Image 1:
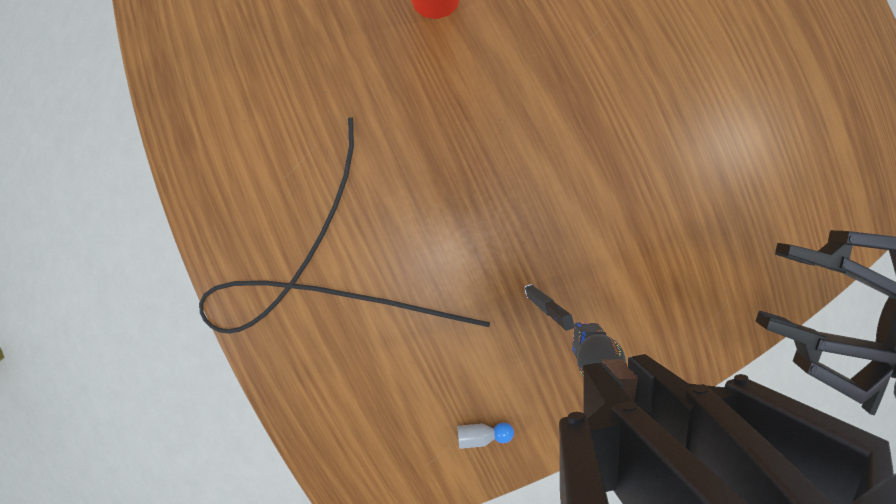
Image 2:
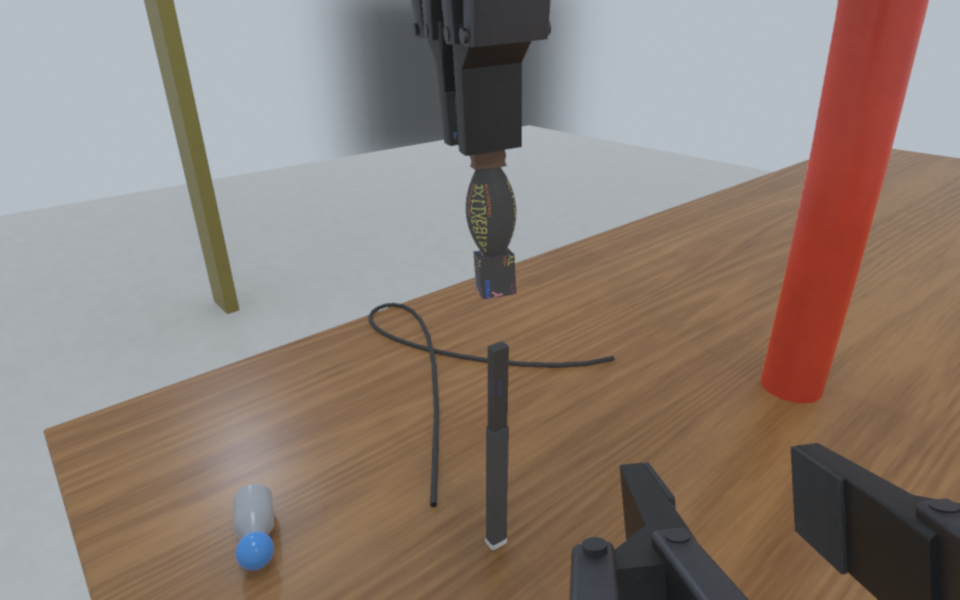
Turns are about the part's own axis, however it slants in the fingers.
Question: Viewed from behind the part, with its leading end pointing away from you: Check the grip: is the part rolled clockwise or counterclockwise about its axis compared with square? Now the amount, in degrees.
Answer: Clockwise, 8 deg
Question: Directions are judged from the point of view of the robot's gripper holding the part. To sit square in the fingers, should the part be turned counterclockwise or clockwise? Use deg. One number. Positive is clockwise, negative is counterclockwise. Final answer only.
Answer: -8
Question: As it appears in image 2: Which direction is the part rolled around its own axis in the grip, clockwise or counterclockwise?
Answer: Clockwise
